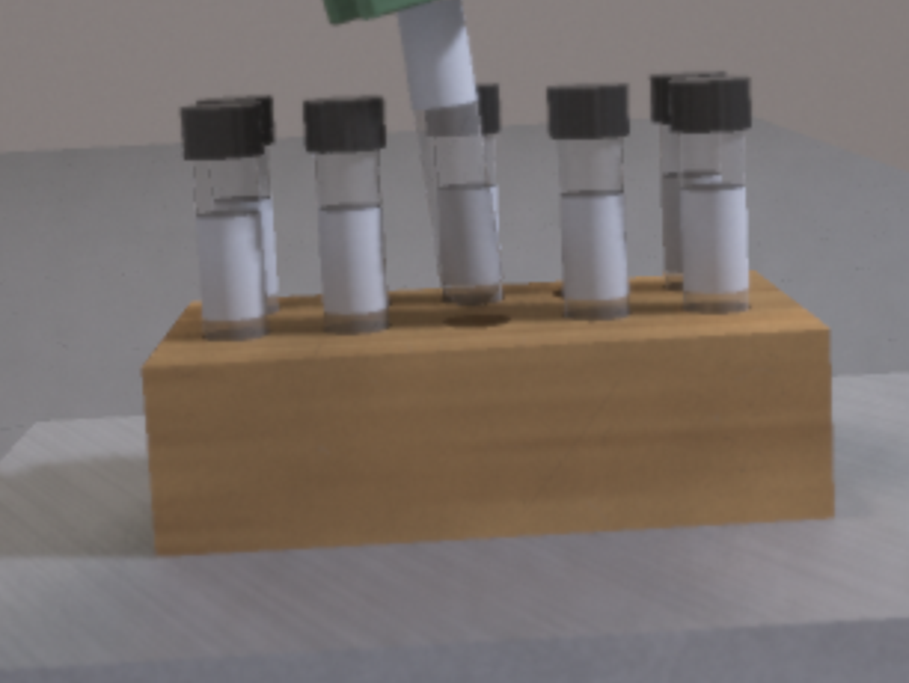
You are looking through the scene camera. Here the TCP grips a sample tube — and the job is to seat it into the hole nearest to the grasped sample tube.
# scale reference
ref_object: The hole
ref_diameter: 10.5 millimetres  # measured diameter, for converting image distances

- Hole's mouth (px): x=477, y=321
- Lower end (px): x=475, y=304
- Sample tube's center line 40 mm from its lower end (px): x=434, y=43
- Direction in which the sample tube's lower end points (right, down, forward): [0.16, 0.98, 0.11]
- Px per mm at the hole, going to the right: 6.6
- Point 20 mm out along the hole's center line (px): x=470, y=190
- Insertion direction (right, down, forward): [0.05, 0.99, 0.12]
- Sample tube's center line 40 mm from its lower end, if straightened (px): x=462, y=40

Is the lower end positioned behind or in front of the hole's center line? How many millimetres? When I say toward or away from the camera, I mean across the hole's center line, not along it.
Unclear from this view: probably between 4.0 mm in front and 6.0 mm behind. I'd look again from closer, or from another side.

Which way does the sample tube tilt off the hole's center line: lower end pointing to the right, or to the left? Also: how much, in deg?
Right, 6°

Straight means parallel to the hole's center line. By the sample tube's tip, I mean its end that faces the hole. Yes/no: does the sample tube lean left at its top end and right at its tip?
yes
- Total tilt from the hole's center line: 6°
